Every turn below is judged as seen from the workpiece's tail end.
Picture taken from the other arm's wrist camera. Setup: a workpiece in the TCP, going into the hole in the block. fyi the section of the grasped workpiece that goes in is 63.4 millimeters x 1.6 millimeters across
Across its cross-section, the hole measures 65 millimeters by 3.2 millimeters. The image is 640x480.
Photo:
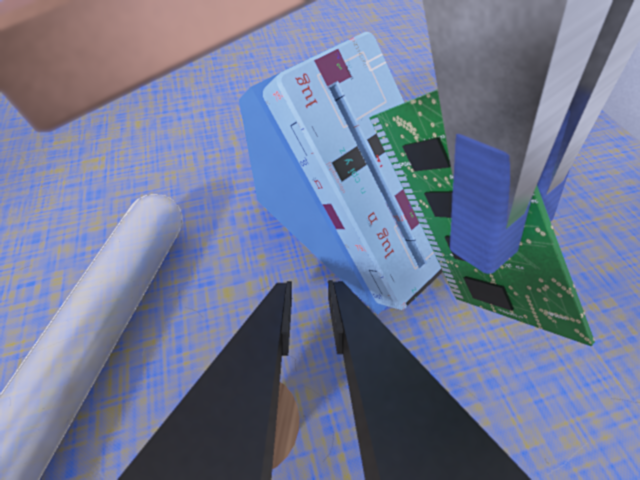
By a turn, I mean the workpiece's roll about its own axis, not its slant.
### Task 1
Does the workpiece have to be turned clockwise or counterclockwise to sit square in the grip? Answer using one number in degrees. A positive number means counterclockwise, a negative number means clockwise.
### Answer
+1.0
